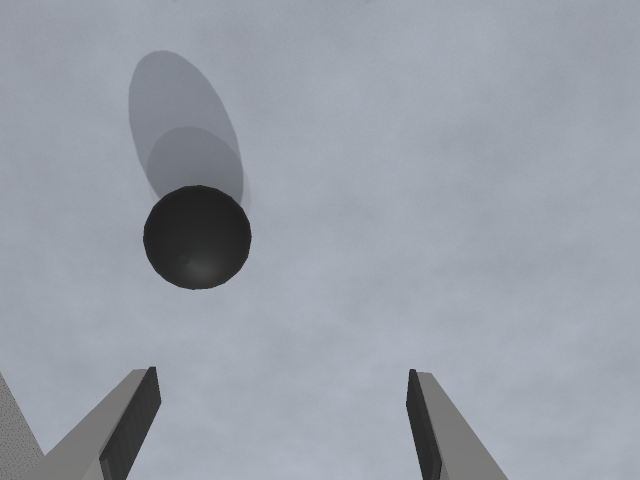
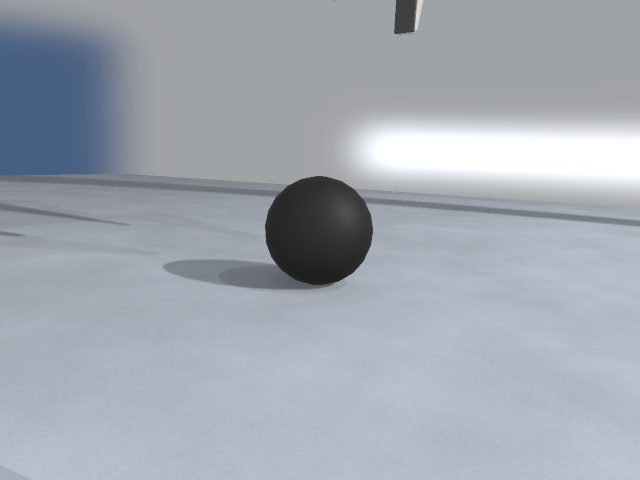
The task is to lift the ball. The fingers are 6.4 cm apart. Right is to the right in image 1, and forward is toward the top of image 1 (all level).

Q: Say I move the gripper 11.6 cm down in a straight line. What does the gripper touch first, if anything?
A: The ball
